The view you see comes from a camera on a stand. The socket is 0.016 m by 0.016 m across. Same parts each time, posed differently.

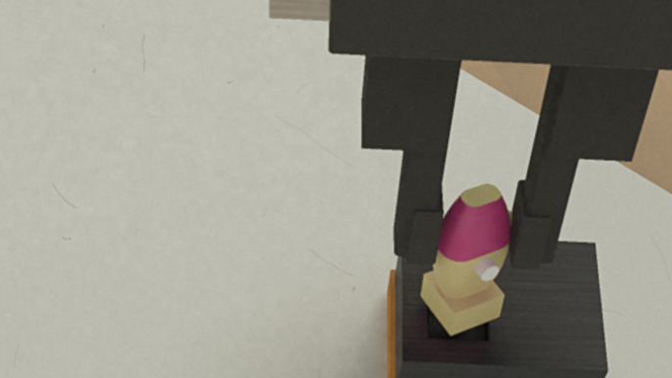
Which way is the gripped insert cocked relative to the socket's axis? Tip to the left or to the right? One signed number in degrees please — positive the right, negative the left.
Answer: 2
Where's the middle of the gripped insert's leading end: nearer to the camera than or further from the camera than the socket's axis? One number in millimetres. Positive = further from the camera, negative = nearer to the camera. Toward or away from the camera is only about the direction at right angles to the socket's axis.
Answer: 0.0
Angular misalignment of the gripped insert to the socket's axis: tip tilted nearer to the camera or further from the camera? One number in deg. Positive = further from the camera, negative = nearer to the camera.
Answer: -10
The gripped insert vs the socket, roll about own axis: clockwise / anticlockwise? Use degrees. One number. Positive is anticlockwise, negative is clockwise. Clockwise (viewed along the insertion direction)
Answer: 29
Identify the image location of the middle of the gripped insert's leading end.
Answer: [459, 307]

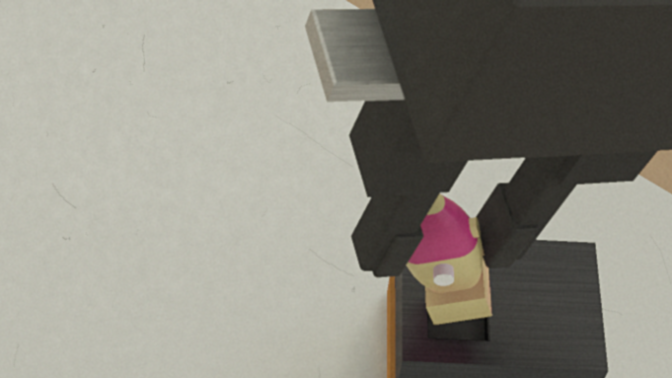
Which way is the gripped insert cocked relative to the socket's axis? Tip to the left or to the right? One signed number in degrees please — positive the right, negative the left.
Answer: 20
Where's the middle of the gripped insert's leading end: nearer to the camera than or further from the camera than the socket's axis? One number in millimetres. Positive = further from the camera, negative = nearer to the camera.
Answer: 0.2
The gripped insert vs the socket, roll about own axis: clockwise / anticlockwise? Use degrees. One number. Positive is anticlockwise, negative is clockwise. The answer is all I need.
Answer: 1
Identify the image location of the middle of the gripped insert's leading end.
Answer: [461, 296]

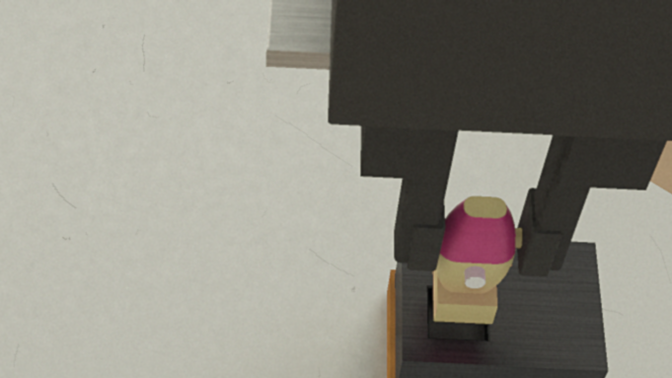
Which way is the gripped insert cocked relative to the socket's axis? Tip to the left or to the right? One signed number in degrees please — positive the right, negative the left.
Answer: 0
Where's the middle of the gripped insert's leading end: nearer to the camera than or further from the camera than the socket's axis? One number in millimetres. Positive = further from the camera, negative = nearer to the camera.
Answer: 0.0
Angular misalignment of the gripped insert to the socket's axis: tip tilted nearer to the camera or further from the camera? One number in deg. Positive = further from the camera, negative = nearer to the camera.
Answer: 0
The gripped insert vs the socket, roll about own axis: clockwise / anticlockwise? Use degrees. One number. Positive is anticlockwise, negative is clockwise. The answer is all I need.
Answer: 0
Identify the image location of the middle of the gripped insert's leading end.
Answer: [461, 298]

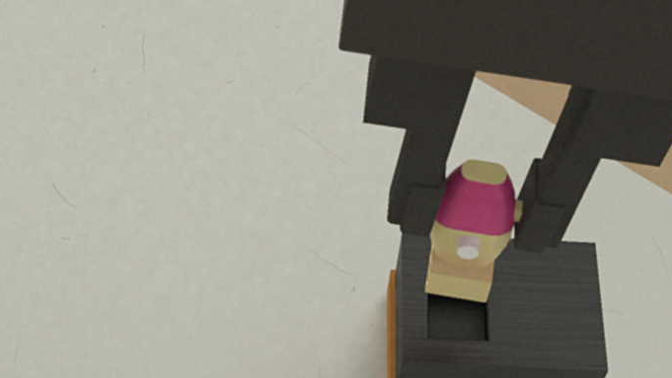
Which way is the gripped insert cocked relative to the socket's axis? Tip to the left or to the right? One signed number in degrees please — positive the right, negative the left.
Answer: 0
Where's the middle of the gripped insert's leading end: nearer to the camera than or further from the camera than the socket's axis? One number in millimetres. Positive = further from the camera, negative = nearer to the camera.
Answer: -4.1
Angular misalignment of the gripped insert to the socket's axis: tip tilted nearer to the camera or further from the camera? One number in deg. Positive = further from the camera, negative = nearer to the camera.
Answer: -1
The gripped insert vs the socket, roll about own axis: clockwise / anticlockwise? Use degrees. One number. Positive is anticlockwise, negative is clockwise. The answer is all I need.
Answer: -8
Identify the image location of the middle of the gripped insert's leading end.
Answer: [458, 273]

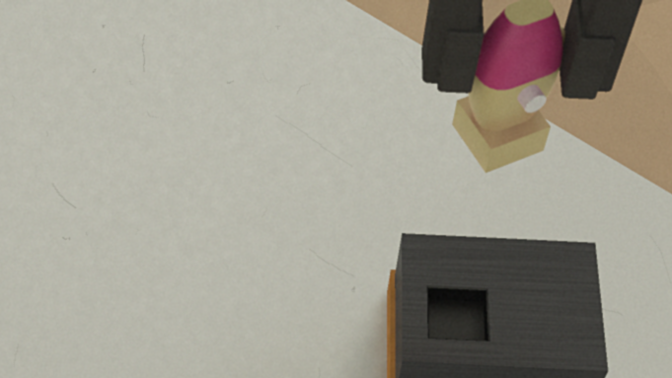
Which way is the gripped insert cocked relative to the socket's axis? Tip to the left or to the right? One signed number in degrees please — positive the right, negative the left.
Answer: 0
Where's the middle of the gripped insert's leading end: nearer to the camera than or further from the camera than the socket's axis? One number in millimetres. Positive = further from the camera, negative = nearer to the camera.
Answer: 6.0
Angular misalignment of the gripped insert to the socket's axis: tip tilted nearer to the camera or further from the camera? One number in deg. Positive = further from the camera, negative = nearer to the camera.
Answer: 0
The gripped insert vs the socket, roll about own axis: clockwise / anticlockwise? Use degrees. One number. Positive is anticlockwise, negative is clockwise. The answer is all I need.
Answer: 28
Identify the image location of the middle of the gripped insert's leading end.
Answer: [497, 139]

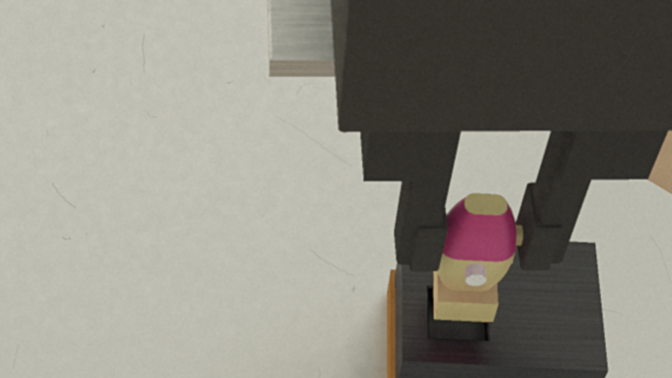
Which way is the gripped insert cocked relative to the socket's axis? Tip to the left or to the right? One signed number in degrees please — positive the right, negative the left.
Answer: 0
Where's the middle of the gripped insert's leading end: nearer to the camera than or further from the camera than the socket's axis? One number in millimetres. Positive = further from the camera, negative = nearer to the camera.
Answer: 0.1
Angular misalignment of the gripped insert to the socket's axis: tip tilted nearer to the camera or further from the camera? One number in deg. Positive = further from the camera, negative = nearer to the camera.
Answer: 0
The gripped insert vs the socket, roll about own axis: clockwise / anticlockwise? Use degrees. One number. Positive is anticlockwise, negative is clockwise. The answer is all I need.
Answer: 0
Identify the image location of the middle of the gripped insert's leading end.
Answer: [462, 296]

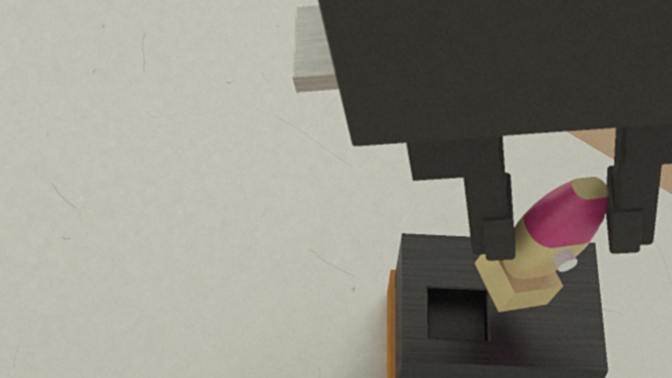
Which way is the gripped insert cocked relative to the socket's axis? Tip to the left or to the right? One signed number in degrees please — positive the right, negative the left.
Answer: -16
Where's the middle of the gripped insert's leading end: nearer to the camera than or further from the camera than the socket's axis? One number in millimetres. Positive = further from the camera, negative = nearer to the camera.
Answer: 3.9
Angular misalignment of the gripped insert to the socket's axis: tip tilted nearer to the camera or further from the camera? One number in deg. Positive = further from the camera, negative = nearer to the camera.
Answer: -9
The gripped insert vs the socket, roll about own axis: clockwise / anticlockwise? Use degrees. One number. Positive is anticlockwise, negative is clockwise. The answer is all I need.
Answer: 23
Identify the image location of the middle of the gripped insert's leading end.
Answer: [509, 284]
